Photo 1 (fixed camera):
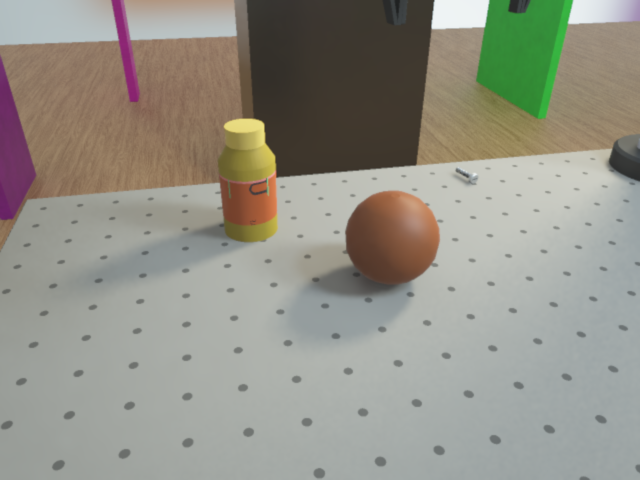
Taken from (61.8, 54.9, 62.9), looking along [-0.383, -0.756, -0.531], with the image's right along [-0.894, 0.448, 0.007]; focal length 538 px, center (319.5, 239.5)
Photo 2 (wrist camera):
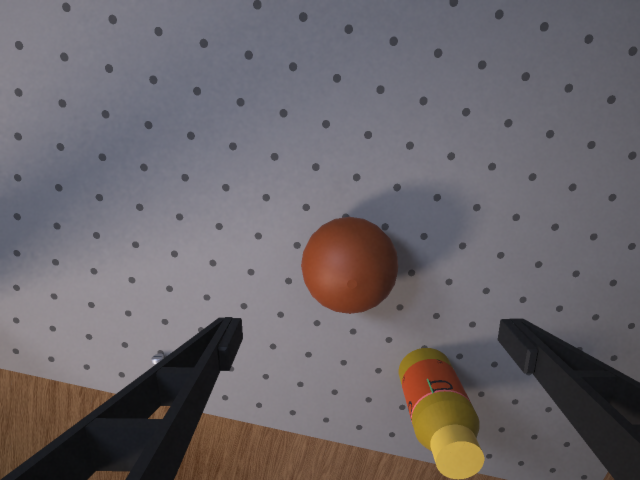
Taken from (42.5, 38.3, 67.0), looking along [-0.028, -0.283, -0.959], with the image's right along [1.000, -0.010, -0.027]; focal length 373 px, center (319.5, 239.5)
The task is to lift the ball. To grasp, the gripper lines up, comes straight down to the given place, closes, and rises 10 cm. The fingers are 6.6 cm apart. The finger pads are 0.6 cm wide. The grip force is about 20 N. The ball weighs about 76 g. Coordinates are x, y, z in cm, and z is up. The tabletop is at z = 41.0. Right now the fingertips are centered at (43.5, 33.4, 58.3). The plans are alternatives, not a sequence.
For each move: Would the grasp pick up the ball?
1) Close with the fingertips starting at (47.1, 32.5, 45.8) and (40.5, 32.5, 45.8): No.
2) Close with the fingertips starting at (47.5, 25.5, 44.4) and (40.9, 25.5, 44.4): No.
